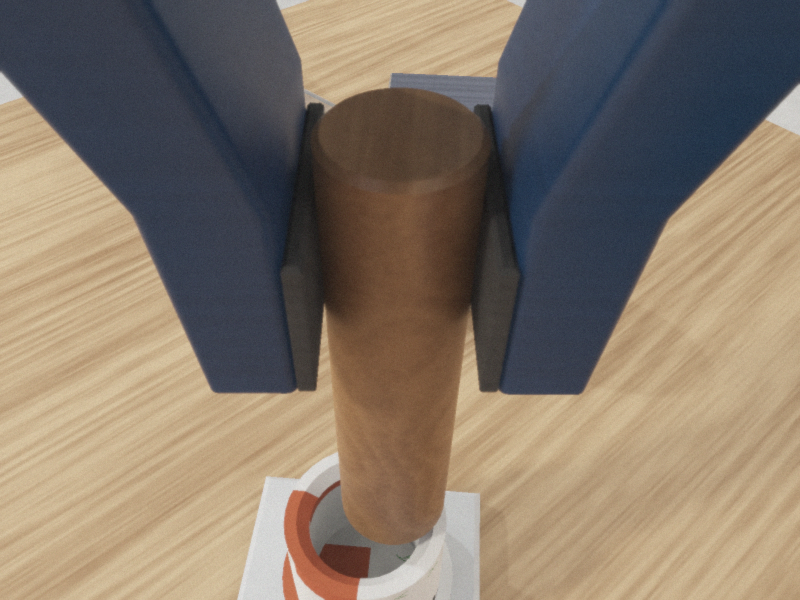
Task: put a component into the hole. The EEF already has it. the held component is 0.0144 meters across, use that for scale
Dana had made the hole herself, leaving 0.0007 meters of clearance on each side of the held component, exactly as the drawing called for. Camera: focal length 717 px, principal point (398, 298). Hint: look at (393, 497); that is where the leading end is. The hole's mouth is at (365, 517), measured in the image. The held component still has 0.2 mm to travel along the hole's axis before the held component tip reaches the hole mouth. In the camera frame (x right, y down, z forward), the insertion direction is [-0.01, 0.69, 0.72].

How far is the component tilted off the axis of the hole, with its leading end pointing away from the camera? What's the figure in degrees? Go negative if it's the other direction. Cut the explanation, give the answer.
1
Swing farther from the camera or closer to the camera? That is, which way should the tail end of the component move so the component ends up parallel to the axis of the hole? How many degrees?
1° farther
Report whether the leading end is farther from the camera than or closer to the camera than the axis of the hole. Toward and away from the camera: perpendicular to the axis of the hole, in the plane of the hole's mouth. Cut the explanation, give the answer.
farther
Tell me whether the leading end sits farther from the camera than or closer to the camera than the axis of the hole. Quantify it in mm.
3 mm farther
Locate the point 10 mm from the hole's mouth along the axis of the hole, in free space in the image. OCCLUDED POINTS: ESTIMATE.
(363, 481)
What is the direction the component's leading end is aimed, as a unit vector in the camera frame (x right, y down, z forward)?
[-0.02, 0.68, 0.73]
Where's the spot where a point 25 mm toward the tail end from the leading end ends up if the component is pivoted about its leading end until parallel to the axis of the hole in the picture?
(394, 392)
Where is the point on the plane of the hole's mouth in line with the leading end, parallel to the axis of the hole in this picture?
(393, 498)
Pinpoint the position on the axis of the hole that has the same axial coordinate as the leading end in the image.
(365, 516)
